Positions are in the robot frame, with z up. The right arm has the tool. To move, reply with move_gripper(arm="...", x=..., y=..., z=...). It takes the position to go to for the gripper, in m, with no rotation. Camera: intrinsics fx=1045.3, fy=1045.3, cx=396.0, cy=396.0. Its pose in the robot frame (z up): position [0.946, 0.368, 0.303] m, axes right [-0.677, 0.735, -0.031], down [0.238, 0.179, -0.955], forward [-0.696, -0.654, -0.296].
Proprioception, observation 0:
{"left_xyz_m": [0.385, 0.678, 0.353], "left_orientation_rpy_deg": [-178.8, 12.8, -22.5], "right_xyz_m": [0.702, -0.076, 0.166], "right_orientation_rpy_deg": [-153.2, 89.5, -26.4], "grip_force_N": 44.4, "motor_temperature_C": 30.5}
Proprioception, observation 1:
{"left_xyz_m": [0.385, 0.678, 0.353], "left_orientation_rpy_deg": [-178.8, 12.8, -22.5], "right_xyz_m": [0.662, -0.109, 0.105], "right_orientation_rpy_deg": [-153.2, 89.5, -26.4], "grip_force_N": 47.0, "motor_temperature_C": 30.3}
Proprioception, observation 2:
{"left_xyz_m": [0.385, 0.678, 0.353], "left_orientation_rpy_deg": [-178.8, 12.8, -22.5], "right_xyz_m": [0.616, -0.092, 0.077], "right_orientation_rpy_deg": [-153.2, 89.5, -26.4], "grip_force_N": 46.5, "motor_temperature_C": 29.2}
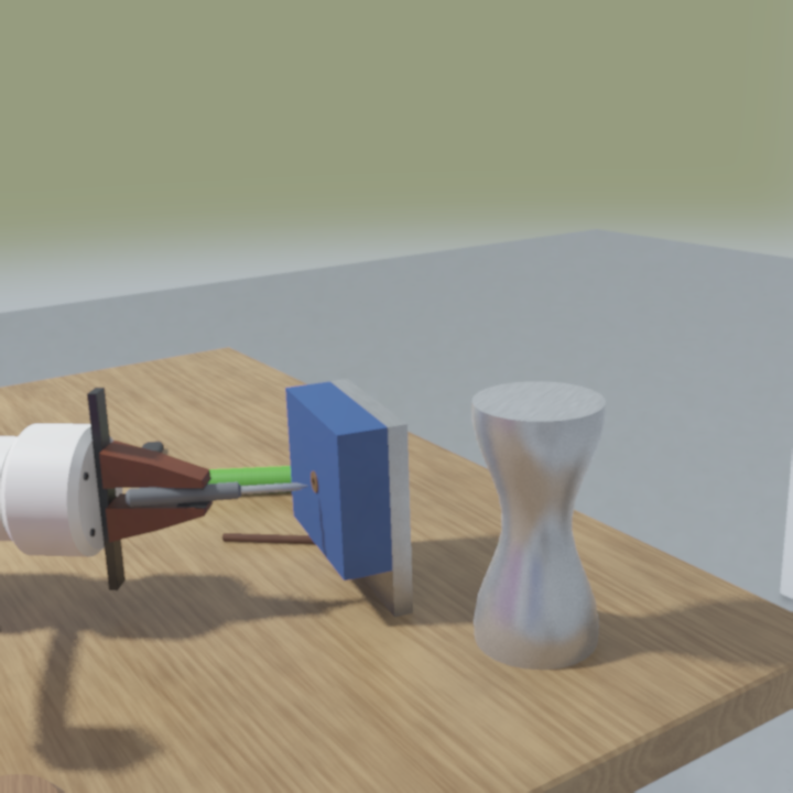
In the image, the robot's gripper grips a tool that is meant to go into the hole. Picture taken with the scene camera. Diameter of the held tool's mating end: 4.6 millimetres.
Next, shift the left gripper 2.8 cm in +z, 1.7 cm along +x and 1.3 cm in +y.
move_gripper(arm="left", x=0.402, y=0.691, z=0.381)
